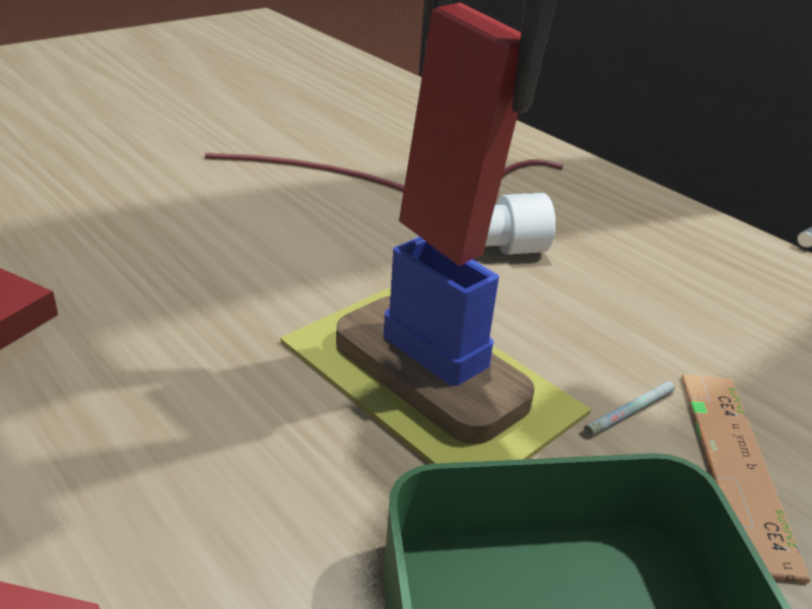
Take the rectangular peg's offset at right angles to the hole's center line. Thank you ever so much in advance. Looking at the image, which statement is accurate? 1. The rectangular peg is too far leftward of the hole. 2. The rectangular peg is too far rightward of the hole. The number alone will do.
1
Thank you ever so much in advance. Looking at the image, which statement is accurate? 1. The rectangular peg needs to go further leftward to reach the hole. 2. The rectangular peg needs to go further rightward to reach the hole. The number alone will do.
2
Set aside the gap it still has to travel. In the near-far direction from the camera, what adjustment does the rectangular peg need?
Move it nearer the camera.
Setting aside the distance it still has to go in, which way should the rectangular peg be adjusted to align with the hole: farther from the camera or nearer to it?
Nearer
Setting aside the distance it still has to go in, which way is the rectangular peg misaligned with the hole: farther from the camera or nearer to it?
Farther
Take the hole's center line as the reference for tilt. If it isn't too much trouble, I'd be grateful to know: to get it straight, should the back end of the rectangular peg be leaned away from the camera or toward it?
Away
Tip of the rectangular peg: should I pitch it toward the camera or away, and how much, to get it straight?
Toward, 4°
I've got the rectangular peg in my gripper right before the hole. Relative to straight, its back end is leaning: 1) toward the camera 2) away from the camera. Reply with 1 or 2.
1
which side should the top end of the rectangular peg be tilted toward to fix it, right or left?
left
